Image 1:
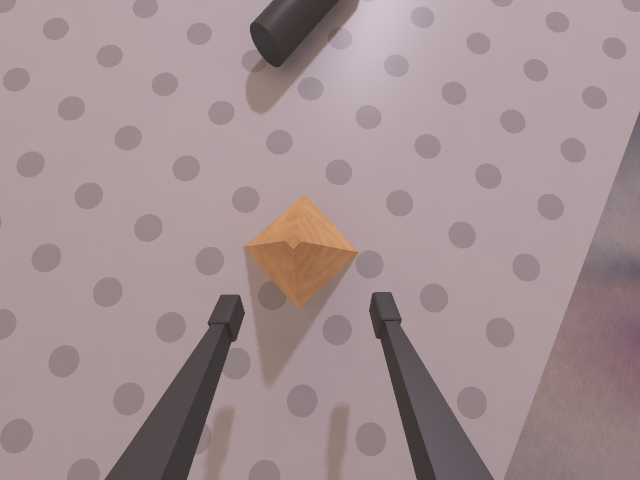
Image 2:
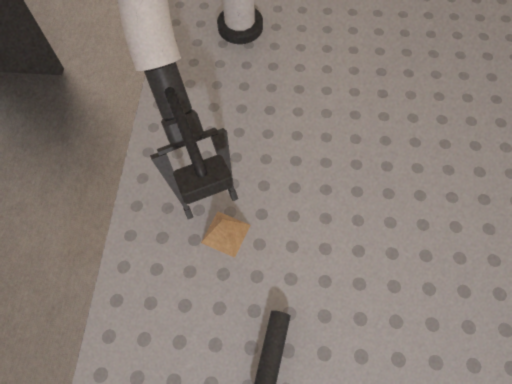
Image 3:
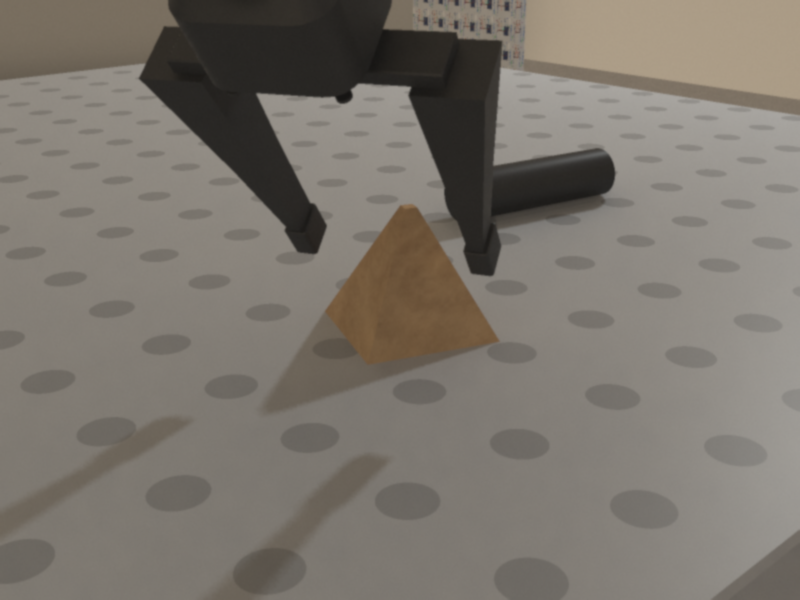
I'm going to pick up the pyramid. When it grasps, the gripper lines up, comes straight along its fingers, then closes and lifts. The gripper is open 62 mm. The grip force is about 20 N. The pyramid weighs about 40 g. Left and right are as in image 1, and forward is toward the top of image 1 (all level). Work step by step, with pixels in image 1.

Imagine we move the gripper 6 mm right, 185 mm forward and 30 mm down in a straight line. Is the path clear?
Path of the gripper's tip: (306, 303) to (318, 34)
Height above the table: 46 mm to 15 mm
After 169 mm, a finger hits the plastic rod at (271, 39).
Answer: No.
